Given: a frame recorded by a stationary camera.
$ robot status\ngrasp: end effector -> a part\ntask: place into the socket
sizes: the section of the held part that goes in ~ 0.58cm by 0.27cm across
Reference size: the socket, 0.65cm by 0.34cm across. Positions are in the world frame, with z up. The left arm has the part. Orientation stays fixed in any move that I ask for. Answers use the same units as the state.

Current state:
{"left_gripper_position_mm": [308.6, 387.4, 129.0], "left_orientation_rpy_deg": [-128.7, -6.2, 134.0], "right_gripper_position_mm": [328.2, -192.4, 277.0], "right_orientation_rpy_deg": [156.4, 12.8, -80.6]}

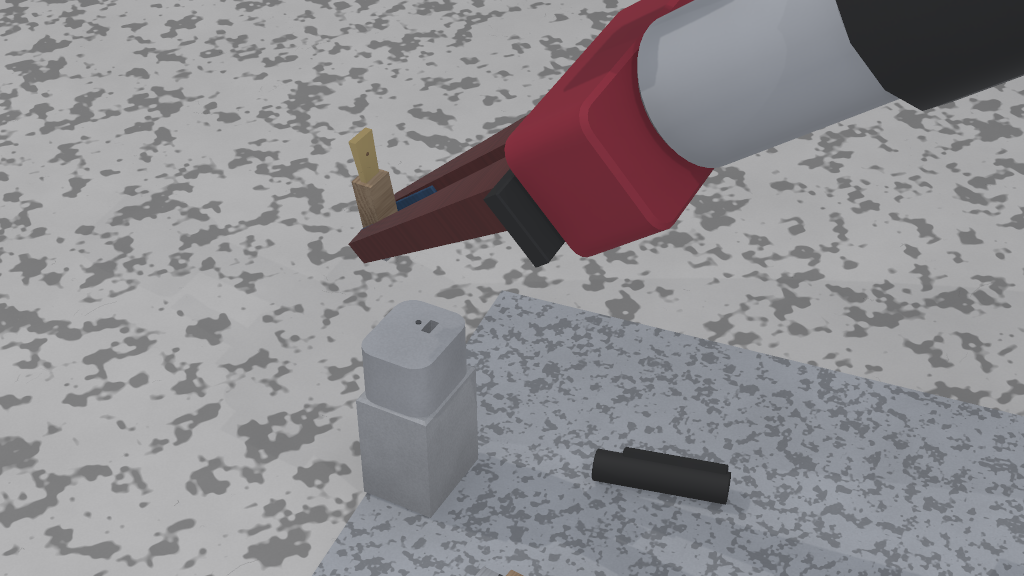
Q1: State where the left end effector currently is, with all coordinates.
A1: [308.6, 387.4, 129.0]
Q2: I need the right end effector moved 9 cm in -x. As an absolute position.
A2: [238.2, -192.4, 277.0]
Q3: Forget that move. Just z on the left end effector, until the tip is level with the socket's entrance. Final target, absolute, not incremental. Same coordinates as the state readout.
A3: [308.6, 387.4, 101.4]
